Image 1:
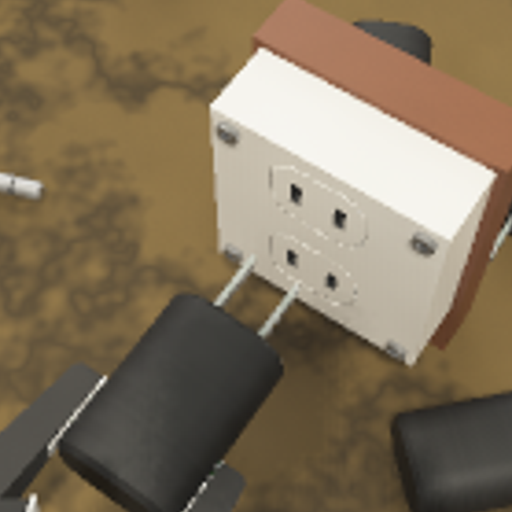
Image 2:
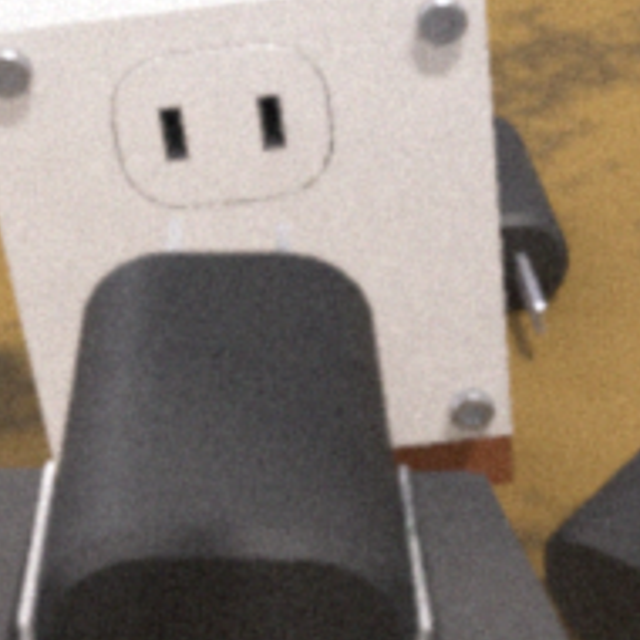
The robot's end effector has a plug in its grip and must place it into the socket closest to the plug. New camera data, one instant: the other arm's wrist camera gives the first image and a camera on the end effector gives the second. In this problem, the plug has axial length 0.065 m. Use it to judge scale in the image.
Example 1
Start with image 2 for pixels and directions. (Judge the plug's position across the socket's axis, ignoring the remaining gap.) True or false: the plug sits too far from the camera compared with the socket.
True

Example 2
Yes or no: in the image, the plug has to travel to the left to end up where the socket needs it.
Yes

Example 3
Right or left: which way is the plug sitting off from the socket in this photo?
right

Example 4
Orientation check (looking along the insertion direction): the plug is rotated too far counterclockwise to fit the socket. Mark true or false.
False

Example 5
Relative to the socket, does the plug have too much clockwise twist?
Yes.

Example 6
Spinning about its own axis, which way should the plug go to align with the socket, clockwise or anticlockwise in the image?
It should go anticlockwise.
